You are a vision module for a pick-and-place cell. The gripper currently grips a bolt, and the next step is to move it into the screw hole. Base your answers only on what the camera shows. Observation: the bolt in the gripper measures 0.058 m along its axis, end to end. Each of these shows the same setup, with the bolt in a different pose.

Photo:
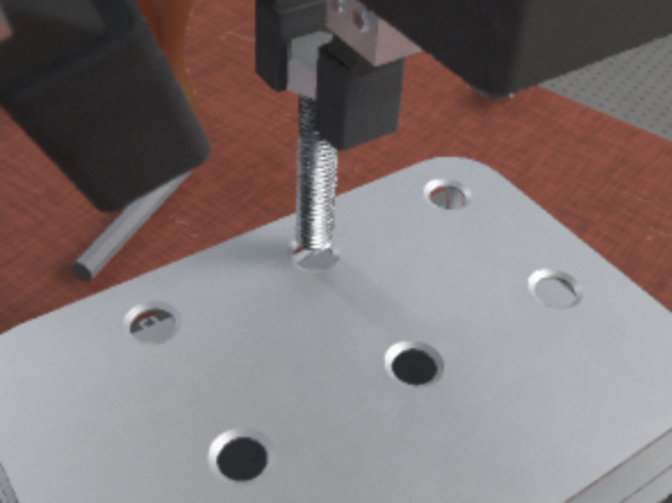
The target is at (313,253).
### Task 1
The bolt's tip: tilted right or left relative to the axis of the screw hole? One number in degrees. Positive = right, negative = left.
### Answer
0
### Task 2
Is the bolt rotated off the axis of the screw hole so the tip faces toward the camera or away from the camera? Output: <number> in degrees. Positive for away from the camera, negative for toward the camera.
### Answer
0
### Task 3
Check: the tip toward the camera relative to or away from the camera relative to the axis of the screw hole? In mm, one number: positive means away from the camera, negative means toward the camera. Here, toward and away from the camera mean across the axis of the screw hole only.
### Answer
0.0
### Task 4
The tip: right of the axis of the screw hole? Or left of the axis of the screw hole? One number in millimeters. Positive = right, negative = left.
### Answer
0.0
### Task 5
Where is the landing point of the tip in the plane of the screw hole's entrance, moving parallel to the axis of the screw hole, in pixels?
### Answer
(313,253)

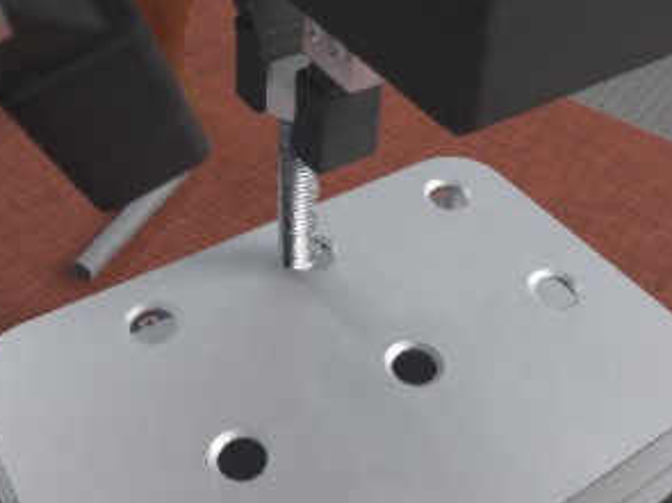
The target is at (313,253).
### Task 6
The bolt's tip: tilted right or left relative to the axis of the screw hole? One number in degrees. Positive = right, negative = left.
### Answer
0
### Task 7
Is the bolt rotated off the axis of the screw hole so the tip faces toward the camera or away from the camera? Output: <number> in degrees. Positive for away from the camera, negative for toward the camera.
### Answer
0
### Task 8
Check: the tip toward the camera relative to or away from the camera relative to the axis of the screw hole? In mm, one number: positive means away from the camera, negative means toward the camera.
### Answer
-2.5
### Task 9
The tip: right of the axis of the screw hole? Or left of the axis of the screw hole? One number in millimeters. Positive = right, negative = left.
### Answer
-4.5
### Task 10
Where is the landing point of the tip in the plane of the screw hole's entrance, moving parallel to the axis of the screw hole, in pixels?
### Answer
(295,259)

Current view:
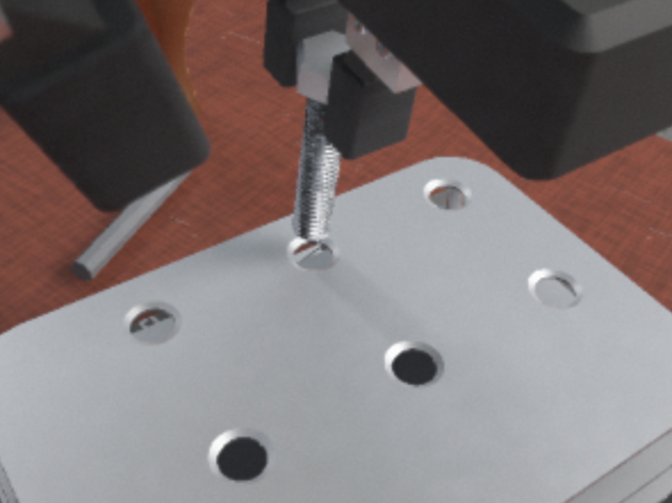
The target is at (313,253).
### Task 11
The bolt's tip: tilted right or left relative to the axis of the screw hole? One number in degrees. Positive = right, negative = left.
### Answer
-4
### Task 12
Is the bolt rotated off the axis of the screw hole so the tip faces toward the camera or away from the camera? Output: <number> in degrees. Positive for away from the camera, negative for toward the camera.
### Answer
6
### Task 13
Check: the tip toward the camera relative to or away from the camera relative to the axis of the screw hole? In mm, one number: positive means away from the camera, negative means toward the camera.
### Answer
1.3
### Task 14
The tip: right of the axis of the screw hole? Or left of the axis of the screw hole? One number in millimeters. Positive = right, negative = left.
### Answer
-0.9
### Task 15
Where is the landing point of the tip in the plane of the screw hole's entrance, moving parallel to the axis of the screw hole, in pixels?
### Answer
(309,249)

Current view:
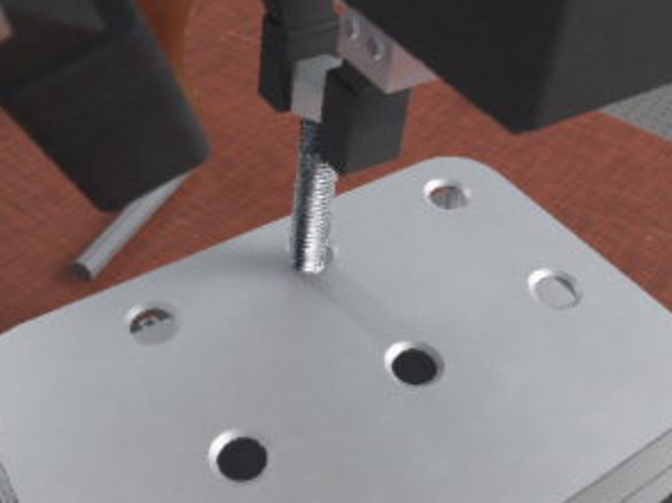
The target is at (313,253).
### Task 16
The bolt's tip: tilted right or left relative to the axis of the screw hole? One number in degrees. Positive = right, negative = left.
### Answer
-3
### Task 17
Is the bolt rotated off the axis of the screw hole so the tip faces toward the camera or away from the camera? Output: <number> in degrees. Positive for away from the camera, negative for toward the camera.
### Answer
-1
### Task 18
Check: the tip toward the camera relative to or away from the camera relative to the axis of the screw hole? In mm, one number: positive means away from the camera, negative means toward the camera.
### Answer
-3.6
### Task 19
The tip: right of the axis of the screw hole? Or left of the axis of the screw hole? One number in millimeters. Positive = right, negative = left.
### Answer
-1.7
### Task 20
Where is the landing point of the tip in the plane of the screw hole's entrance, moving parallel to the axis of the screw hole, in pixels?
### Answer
(306,262)

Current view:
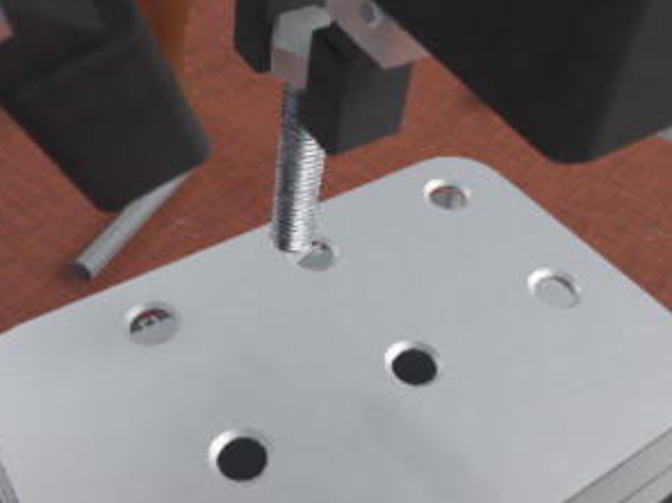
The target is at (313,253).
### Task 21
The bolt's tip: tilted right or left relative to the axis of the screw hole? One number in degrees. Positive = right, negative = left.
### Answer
-3
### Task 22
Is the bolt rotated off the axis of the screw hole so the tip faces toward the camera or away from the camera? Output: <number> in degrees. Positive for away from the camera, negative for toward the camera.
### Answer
5
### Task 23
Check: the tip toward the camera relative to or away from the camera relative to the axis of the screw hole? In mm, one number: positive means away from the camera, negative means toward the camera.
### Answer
-24.5
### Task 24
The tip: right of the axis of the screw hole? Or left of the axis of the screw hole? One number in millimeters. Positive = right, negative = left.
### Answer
-5.3
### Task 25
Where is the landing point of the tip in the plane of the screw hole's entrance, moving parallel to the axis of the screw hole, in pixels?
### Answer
(289,323)

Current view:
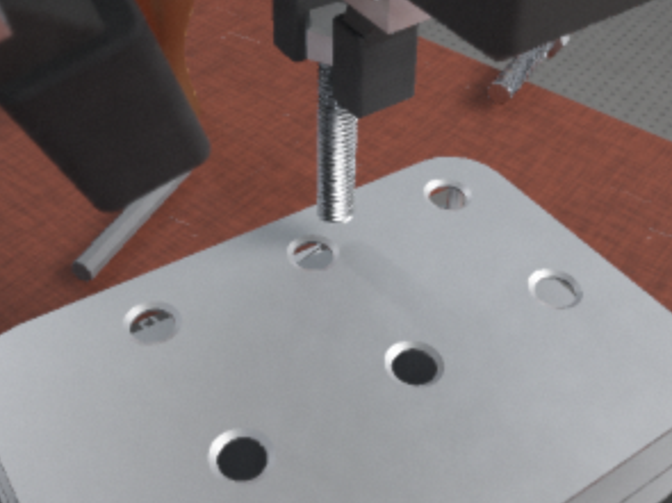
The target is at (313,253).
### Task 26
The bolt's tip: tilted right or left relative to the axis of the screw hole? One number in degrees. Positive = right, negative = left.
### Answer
2
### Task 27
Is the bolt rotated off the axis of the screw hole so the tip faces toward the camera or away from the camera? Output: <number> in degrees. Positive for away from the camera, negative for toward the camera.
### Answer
-2
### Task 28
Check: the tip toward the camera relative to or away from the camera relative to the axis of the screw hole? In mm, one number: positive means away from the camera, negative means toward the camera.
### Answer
7.0
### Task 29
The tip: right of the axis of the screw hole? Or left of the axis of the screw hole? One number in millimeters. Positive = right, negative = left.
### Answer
5.3
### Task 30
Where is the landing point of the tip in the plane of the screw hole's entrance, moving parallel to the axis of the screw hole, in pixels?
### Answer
(334,235)

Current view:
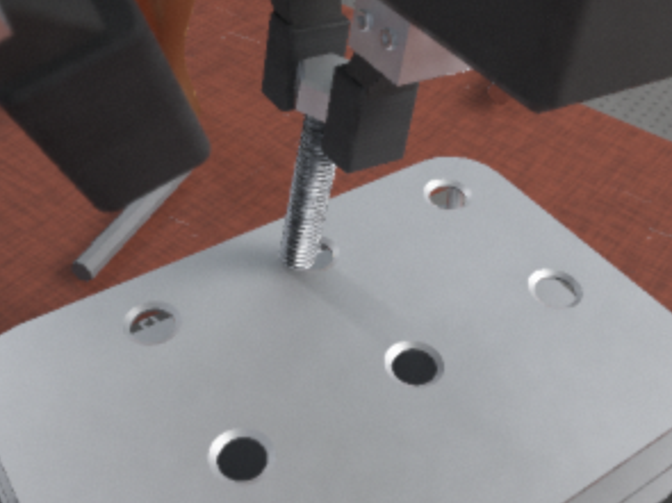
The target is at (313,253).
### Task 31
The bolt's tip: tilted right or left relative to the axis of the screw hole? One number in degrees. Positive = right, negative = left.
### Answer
-7
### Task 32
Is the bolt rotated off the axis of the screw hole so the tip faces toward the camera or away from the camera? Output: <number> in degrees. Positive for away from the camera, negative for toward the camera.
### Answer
0
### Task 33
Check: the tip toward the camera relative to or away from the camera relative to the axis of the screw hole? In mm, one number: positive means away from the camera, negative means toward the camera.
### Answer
-2.6
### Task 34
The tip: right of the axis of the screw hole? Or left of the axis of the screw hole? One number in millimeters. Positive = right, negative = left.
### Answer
-4.1
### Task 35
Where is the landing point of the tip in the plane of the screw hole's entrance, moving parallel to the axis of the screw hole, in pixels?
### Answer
(297,259)
